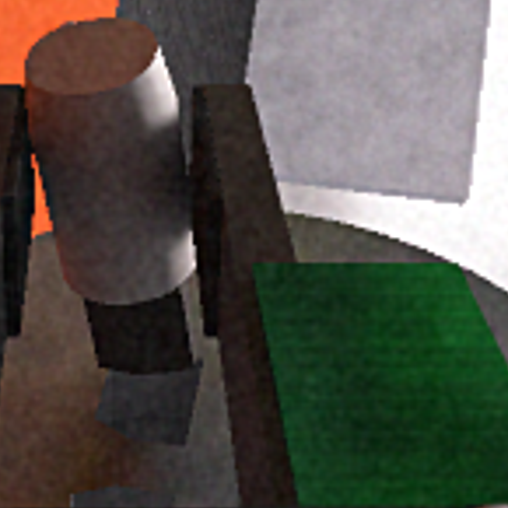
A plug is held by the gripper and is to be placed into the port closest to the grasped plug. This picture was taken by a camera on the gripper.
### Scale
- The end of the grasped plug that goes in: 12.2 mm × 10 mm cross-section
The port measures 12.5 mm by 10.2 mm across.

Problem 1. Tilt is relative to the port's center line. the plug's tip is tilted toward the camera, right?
yes
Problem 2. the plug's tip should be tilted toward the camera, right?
no
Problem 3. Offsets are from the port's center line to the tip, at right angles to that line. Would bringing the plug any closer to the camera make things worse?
No
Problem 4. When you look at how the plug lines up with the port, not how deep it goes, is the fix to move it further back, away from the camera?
No
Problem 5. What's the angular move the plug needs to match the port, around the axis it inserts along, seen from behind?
12 degrees clockwise
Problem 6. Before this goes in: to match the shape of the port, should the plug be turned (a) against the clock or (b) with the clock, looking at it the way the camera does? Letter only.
b
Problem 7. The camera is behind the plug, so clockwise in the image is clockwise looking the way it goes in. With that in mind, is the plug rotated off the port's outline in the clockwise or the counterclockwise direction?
It's rotated off in the counterclockwise direction.
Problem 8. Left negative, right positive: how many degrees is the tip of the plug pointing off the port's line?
9°
